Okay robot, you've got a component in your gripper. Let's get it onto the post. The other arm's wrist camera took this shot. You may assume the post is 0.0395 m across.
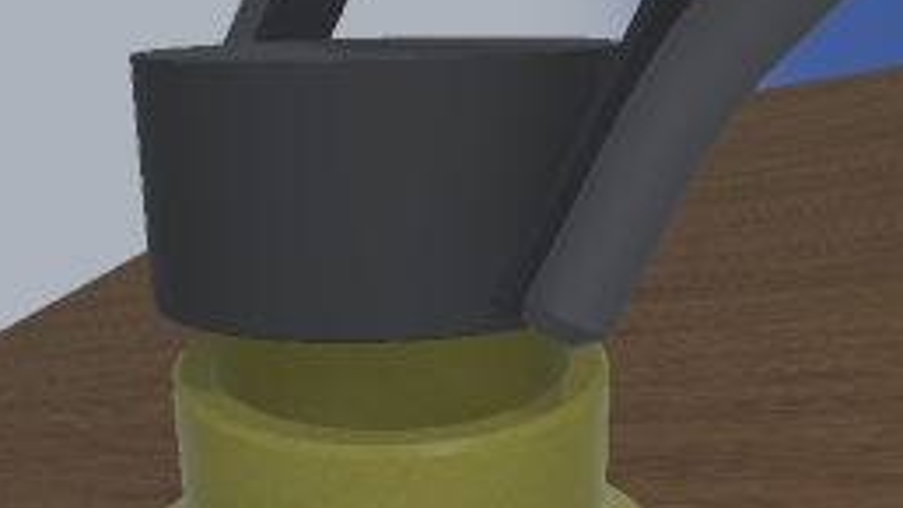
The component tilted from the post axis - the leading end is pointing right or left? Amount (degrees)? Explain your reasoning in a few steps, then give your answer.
Leading end at [390, 290]
20 mm back along its center line: [380, 68]
If it were straight, that would be at [383, 73]
The difference has a component of 3.1 px left
At about 11.44 px/mm, that's 3.1 / 11.44 = 0.3 mm
Its tail end leans asin(0.3 / 20) = 1° that way, so its leading end points right
=> 1° right
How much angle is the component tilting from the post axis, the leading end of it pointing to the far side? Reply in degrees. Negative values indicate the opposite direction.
-9
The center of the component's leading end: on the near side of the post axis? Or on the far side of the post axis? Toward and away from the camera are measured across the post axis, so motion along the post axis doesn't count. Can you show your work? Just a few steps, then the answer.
Leading end at [390, 290], post at [392, 354]
Gap along the axis ≈ 4.3 mm
Pushed straight on, it lands at [391, 333]
Its miss has a component of 20.6 px to the far side
Scale that way ≈ 4.1 px/mm
Offset = 20.6 / 4.1 = 5.0 mm
=> far side
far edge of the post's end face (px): [390, 282]
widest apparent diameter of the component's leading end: 466 px
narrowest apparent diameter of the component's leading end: 92 px
